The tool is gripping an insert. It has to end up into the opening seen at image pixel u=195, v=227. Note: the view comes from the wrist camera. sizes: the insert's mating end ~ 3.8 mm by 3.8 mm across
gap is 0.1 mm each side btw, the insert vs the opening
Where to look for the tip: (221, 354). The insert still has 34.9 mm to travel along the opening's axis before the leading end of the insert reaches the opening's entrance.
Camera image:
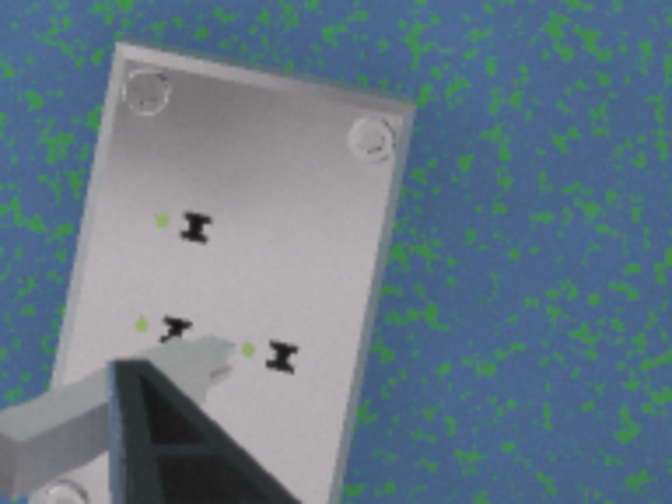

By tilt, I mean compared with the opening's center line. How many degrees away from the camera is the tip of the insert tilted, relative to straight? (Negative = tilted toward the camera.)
2°

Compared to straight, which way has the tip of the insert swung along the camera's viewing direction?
Away from the camera

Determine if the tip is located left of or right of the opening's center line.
Right

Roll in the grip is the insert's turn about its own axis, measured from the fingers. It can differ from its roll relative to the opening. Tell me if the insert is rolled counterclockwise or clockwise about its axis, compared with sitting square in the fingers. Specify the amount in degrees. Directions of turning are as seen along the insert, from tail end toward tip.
Unclear from this view: probably between 27° clockwise and 4° counterclockwise. I'd look again from closer, or from another side.

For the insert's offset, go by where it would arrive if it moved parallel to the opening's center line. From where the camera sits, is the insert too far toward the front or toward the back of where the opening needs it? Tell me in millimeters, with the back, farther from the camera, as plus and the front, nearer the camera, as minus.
+5.4 mm

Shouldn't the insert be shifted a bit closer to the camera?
Yes

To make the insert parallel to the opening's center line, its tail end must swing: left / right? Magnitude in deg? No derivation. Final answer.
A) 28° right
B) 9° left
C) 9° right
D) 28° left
A

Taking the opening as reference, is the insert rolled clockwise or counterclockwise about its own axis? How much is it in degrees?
Unclear from this view: somewhere between 17° clockwise and 14° counterclockwise. I'd look again from closer, or from another side.
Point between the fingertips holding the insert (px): (49, 426)
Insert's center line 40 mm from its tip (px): (23, 448)
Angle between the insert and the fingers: 35°
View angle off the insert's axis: 32°
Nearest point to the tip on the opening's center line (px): (189, 305)
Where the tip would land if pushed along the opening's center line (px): (222, 268)
